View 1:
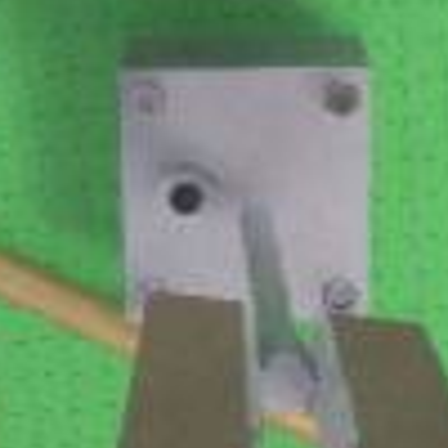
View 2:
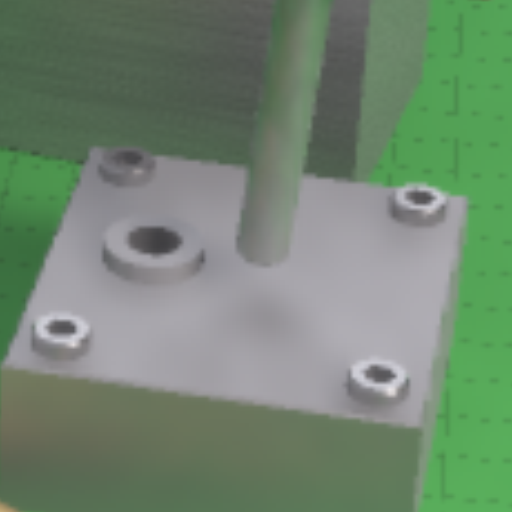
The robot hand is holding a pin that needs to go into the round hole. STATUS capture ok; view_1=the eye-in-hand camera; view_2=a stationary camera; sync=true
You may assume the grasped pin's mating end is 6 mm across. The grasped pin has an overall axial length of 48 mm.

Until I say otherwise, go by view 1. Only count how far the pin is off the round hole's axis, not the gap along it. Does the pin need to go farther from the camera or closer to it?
Closer to the camera, by 2.2 mm.
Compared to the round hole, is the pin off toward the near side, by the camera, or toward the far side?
Toward the far side, 2.2 mm.
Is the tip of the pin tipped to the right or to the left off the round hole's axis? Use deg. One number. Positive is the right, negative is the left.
-4
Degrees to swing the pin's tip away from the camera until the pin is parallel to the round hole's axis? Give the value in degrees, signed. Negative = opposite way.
1
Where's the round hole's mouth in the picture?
(185, 199)
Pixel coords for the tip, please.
(255, 218)
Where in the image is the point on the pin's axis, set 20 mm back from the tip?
(266, 277)
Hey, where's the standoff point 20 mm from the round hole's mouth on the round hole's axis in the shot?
(179, 253)
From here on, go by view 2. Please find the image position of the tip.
(261, 255)
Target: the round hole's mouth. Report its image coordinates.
(154, 240)
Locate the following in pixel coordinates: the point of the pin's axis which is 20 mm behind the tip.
(286, 101)
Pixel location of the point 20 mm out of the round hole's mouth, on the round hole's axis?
(163, 85)
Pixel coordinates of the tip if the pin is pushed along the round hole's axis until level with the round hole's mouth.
(260, 269)
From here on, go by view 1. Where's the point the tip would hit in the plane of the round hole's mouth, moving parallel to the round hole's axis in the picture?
(255, 214)
